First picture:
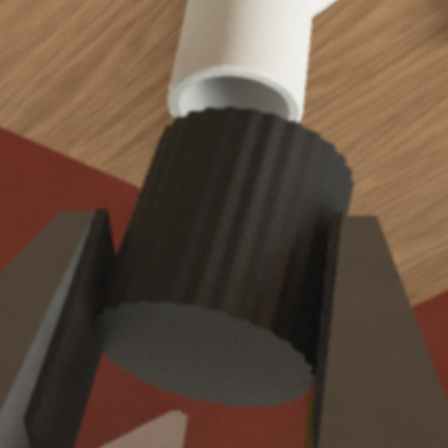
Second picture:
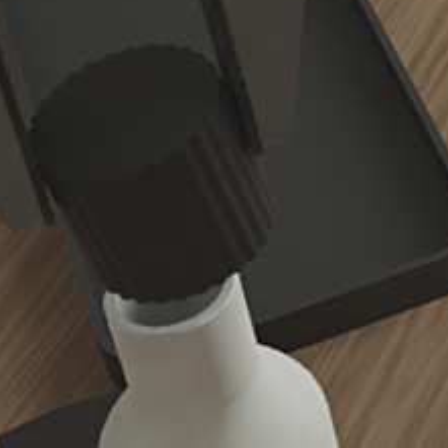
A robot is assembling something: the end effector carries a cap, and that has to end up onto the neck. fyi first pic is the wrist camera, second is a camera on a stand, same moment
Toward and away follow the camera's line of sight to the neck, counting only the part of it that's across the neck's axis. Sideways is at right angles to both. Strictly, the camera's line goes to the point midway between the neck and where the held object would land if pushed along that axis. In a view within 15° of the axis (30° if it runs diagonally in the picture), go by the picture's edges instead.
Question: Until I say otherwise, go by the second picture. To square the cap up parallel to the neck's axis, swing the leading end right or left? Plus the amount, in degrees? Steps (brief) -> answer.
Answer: Leading end at [185, 232]
20 mm back along its center line: [134, 131]
If it were straight, that would be at [154, 123]
The difference has a component of 21.6 px left
At about 8.07 px/mm, that's 21.6 / 8.07 = 2.7 mm
Its back end leans asin(2.7 / 20) = 8° that way, so its leading end points right
=> Left, 8 degrees

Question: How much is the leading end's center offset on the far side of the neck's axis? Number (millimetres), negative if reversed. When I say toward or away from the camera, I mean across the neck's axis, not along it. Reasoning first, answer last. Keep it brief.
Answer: The second picture: leading end at [185, 232], neck at [170, 287]
The first picture: leading end at [255, 166], neck at [234, 109]
Let g be the gap along the axis, d the offset away from the second picture's camera, and s the offset to the right in the second picture
s ≈ 3.9 mm
In the second picture it looks 6.6 mm out along the axis: 0.74 g + 0.67 d - 0.01 s = 6.6
In the first picture it looks 6.5 mm out along the axis: 0.83 g - 0.55 d - 0.08 s = 6.5
Solving: g = 8.5 mm, d = 0.5 mm
=> +0.5

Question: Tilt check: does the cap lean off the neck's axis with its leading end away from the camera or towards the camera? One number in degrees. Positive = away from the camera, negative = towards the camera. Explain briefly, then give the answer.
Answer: If it were straight, the cap would be seen about 49° from end-on
It's seen about 49° from end-on
Its back end leans 49 - 49 = 0°
=> 0
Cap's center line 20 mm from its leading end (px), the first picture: [211, 323]
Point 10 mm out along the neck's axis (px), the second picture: [155, 235]
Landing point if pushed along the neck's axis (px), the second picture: [198, 276]
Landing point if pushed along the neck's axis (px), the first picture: [263, 108]

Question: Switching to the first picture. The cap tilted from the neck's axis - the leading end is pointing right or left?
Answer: Right

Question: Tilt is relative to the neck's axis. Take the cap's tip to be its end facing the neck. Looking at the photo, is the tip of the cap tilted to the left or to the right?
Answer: To the right.
